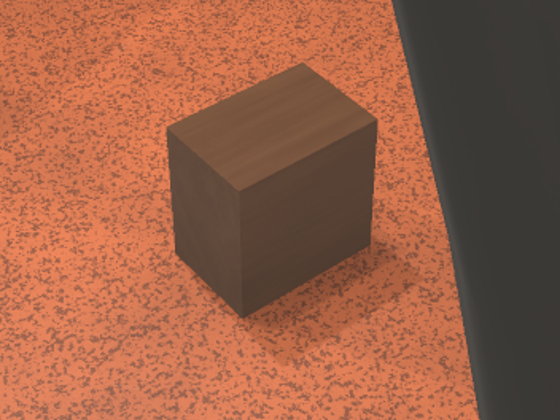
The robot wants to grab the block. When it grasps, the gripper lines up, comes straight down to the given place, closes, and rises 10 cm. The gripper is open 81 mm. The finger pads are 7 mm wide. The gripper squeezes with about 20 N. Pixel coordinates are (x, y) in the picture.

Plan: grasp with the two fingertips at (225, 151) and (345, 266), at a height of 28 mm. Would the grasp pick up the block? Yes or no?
Yes
